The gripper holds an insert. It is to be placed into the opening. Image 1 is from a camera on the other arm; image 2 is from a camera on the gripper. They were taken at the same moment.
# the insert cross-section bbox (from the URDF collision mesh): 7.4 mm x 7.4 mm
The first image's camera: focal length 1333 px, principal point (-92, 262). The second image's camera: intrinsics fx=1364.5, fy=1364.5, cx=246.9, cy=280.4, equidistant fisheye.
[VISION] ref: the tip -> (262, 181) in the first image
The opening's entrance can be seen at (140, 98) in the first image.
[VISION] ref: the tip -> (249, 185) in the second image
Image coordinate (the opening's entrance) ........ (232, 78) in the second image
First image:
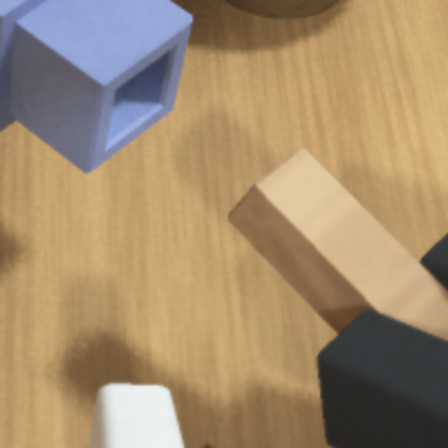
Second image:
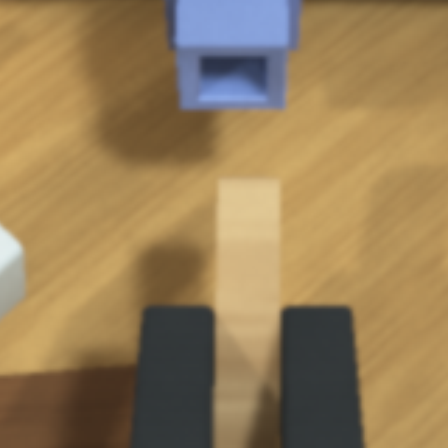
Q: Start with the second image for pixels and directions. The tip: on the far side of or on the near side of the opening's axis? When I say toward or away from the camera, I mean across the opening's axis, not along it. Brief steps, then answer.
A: The second image: tip at (249, 185), opening at (232, 78)
The first image: tip at (262, 181), opening at (140, 98)
Let g be the gap along the axis, d the offset away from the second image's camera, and s the offset to the right in the second image
s ≈ 2.1 mm
In the second image it looks 12.9 mm out along the axis: 0.79 g + 0.62 d = 12.9
In the first image it looks -0.4 mm across the axis (down is positive): 0.62 d - 0.78 s = -0.4
Solving: g = 14.8 mm, d = 2.0 mm
Answer: Far side

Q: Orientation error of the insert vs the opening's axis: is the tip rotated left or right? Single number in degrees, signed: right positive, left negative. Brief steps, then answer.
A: Tip at (249, 185)
30 mm back along its center line: (246, 431)
If it were straight, that would be at (249, 412)
The difference has a component of 2.0 px left
At about 8.82 px/mm, that's 2.0 / 8.82 = 0.2 mm
Its back end leans asin(0.2 / 30) = 0° that way
Answer: 0

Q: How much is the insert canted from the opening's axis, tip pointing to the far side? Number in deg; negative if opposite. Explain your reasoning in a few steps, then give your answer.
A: If it were straight, the insert would be seen about 56° from end-on
It's seen about 72° from end-on
Its back end leans 72 - 56 = 16° to the far side, so its tip points to the near side
Answer: -16

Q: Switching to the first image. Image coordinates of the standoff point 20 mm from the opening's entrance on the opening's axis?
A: (295, 209)

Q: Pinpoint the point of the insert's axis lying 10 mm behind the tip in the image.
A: (333, 254)

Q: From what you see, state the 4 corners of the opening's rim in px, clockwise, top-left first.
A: (117, 90), (173, 49), (162, 105), (108, 146)

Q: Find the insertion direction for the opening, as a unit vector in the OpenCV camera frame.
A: [-0.67, -0.59, 0.44]

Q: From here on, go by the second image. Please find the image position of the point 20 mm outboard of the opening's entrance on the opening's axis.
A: (231, 212)

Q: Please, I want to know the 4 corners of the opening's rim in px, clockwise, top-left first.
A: (198, 57), (266, 58), (265, 99), (199, 99)

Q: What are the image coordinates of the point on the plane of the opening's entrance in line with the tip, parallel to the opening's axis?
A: (249, 89)

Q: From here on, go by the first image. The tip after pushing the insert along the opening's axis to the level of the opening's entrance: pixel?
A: (151, 102)

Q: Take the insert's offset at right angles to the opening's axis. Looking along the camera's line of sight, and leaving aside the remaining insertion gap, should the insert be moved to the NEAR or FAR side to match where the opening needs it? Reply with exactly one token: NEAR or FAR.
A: NEAR

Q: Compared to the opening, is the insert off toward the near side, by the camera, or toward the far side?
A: Toward the far side, 3.0 mm.
